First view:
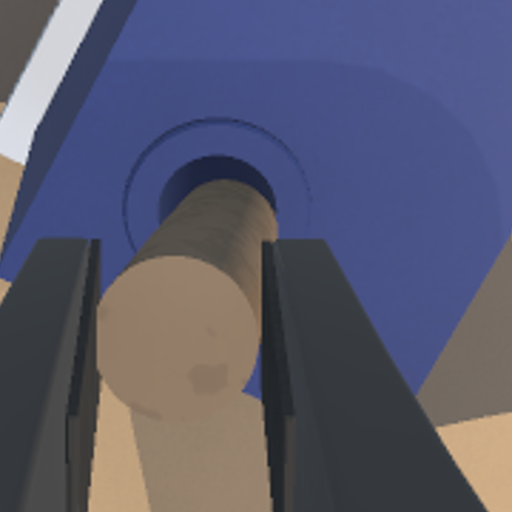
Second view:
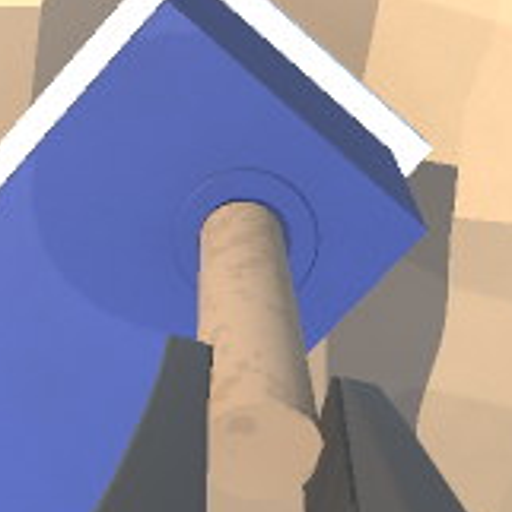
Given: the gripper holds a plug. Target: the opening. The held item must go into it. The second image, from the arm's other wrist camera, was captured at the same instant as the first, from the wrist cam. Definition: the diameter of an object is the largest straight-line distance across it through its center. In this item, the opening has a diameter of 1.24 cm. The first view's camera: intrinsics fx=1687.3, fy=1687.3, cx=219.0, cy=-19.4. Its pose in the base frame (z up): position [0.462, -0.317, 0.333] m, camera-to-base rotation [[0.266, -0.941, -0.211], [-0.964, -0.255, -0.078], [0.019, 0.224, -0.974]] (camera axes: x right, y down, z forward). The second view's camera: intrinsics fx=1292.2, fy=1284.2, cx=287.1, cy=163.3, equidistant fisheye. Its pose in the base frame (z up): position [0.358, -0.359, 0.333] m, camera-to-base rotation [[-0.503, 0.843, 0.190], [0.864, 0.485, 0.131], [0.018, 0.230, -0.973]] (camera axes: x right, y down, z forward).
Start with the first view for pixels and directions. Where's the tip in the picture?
(225, 231)
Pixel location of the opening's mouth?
(217, 211)
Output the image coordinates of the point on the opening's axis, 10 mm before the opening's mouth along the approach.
(219, 248)
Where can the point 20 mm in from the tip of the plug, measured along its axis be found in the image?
(206, 271)
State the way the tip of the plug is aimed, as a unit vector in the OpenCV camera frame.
[0.09, -0.03, 1.00]
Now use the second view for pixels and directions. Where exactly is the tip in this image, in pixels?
(241, 238)
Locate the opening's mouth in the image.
(245, 241)
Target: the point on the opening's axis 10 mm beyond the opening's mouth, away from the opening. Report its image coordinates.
(244, 264)
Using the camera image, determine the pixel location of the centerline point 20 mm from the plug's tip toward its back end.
(248, 319)
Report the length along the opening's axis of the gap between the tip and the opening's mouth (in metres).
0.0027
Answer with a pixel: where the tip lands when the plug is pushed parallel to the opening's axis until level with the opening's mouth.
(241, 232)
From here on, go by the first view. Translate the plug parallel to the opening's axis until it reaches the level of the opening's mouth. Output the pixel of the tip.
(224, 222)
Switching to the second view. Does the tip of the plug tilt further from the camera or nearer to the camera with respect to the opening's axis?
Nearer
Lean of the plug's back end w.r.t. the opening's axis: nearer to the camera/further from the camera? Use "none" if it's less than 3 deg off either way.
Further
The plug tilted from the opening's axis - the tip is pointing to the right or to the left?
Left
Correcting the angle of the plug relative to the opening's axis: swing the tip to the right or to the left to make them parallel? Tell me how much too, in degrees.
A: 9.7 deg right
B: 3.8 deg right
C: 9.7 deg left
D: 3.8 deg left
B
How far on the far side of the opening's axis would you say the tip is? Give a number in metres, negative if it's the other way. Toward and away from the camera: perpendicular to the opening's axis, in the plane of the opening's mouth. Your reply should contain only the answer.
-0.0013
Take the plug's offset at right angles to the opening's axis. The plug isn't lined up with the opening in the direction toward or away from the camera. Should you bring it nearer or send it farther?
Farther
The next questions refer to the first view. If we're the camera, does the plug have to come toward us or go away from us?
toward us
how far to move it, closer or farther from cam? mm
closer, 1.2 mm
